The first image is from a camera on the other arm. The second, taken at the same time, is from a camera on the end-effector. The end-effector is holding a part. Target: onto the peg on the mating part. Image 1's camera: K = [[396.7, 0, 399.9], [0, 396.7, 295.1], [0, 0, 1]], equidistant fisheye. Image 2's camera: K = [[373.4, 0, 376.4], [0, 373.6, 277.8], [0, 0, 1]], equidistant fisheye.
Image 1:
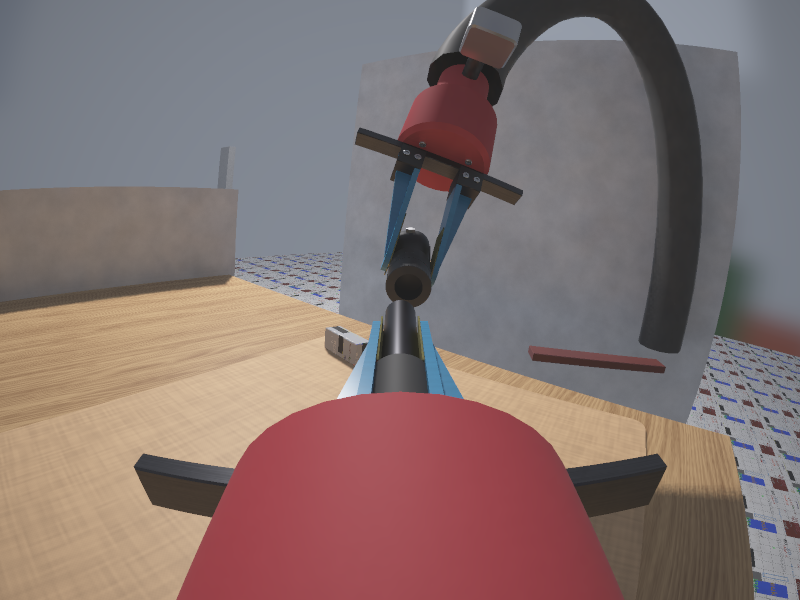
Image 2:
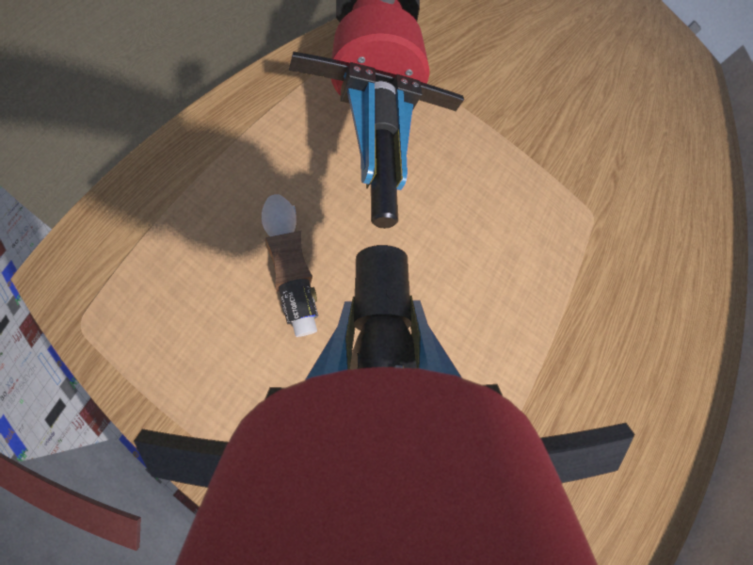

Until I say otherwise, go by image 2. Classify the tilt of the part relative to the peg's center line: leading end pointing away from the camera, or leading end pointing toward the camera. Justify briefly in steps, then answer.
Leading end at [381, 258]
30 mm back along its center line: [382, 319]
If it were straight, that would be at [383, 321]
The difference has a component of 1.7 px toward the camera
At about 0.66 px/mm, that's 1.7 / 0.66 = 2.6 mm
Its rear end leans asin(2.6 / 30) = 5° that way, so its leading end points away from the camera
=> Away
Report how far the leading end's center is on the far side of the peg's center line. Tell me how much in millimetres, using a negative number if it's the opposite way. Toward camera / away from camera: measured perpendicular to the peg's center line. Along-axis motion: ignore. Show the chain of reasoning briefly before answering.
Image 2: leading end at [381, 258], peg at [384, 222]
Image 1: leading end at [408, 287], peg at [400, 313]
Let g be the gap along the axis, d the offset away from image 2's camera, and s the offset to the right in image 2
s ≈ -2.1 mm
In image 2 it looks 16.4 mm out along the axis: 0.85 g + 0.52 d = 16.4
In image 1 it looks 13.5 mm out along the axis: 0.37 g - 0.87 d + 0.33 s = 13.5
Solving: g = 23.2 mm, d = -6.4 mm
=> -6.4
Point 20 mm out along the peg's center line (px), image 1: [400, 299]
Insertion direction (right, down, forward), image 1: [0.00, 0.33, -0.95]
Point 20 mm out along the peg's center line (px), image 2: [386, 258]
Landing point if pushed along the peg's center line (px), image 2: [380, 216]
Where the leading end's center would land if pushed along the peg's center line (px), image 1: [409, 302]
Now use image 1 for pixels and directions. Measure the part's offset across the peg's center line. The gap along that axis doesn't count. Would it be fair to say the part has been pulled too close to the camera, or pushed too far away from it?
pulled
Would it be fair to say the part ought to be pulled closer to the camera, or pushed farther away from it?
pushed
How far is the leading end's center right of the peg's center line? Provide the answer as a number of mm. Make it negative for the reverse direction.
4.4
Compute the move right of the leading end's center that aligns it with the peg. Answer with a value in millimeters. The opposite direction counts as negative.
-4.4
